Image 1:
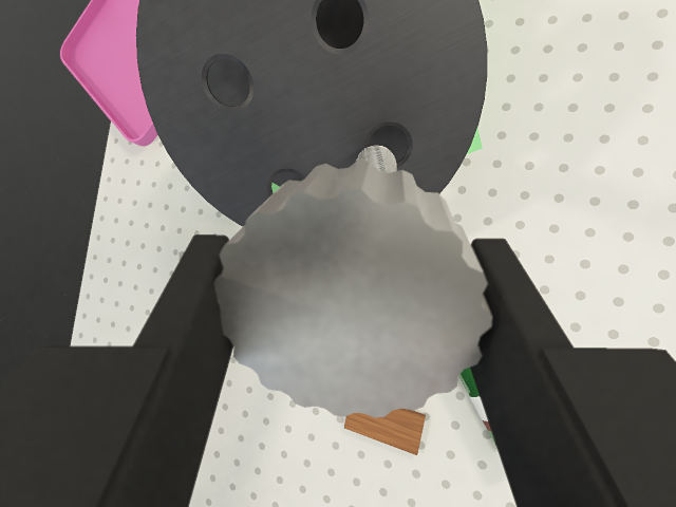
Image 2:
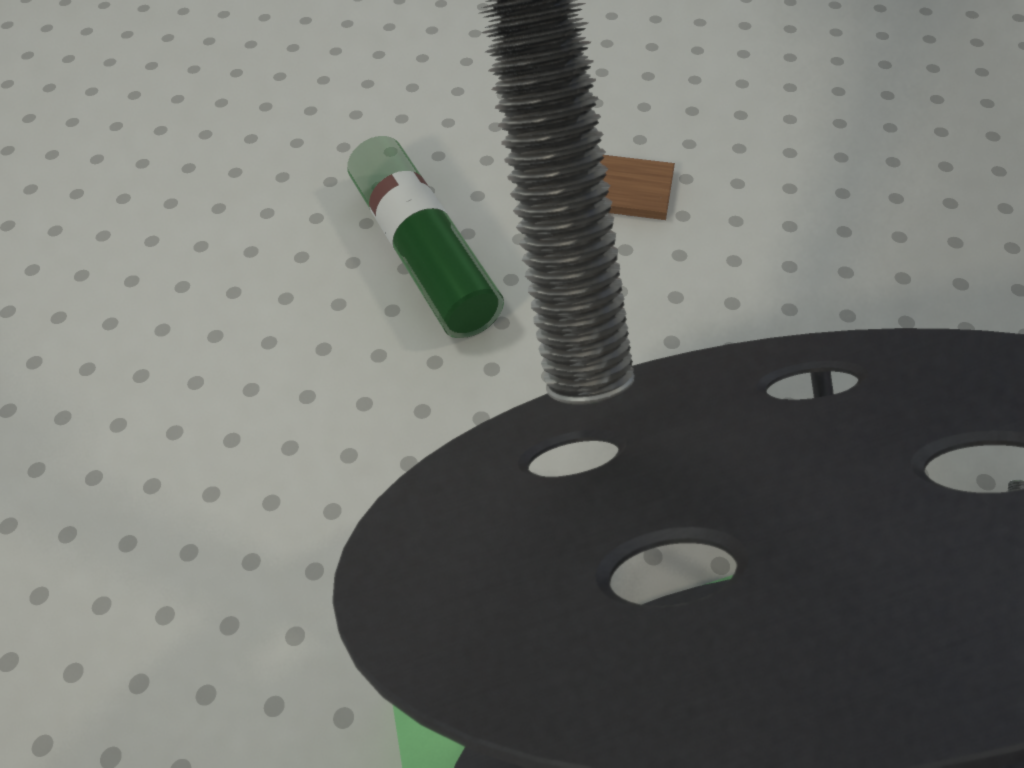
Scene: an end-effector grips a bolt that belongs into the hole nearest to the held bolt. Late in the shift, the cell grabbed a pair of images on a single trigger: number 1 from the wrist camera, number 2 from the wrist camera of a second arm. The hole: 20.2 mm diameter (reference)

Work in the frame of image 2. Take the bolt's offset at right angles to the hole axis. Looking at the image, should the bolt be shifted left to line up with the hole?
Yes

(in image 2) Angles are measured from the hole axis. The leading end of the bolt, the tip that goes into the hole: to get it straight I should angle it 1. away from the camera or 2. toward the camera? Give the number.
2

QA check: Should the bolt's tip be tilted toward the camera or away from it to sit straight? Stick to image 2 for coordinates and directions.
The tip should be tilted 7° toward the camera.

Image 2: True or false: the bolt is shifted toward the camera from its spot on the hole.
False

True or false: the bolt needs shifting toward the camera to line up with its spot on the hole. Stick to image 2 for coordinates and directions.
True

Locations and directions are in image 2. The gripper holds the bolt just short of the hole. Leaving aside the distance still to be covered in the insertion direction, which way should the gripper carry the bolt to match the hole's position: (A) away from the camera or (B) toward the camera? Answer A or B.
B

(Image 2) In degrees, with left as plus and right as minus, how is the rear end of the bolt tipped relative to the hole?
-3°
